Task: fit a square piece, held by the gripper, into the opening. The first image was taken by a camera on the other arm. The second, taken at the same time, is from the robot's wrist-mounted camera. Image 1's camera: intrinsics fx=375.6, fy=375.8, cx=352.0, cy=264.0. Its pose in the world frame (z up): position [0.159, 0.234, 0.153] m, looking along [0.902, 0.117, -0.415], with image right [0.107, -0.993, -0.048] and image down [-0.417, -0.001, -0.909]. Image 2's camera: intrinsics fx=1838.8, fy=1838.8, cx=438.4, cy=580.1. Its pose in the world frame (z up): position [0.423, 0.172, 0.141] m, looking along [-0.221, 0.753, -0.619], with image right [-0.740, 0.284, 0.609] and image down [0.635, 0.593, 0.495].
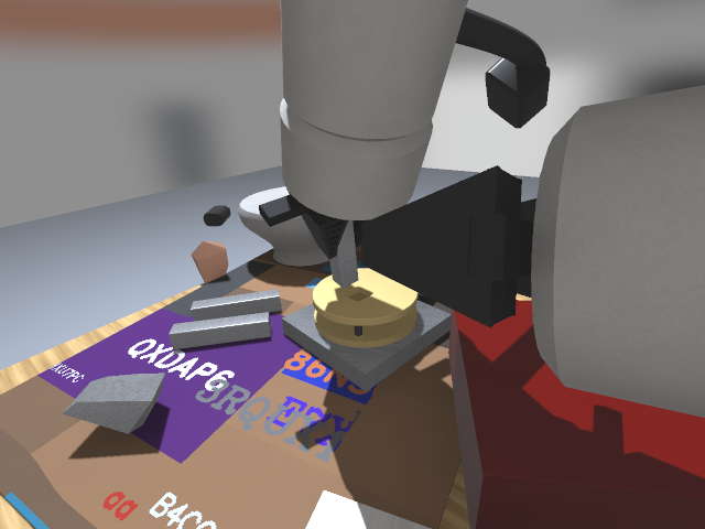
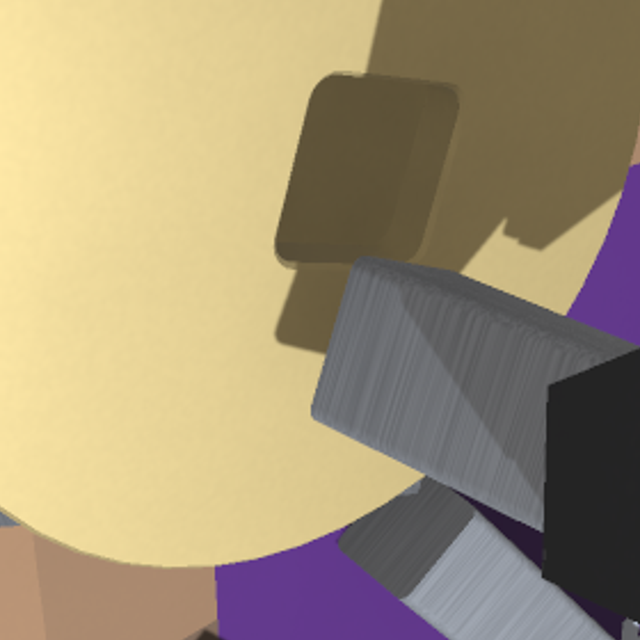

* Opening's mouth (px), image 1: (358, 293)
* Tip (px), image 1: (345, 279)
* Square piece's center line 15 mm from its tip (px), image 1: (343, 261)
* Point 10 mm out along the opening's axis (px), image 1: (357, 279)
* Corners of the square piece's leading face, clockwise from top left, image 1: (331, 279), (347, 271), (359, 280), (342, 288)
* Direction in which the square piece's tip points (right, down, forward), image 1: [0.09, 0.82, 0.56]
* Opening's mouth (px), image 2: (371, 176)
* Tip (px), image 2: (386, 344)
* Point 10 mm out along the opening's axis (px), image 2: (450, 223)
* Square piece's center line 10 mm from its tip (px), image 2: (481, 386)
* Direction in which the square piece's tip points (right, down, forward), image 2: [-0.73, -0.39, 0.56]
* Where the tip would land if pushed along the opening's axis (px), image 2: (339, 311)
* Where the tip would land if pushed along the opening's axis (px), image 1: (346, 288)
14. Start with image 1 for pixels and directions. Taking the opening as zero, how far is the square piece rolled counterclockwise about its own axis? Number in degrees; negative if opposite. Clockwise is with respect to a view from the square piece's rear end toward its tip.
-8.1
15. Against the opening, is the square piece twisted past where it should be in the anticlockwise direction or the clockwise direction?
clockwise
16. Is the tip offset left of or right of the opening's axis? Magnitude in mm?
7.8 mm left
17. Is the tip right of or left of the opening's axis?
Left
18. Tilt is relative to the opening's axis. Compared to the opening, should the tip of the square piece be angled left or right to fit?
Left.
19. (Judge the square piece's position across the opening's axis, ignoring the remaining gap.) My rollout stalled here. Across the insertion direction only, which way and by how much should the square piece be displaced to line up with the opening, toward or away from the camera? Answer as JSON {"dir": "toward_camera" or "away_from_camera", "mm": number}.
{"dir": "toward_camera", "mm": 8.4}
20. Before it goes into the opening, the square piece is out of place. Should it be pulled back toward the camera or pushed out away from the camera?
Pulled back
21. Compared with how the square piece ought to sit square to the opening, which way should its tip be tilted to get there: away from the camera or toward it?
Toward it
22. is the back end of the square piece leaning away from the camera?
no
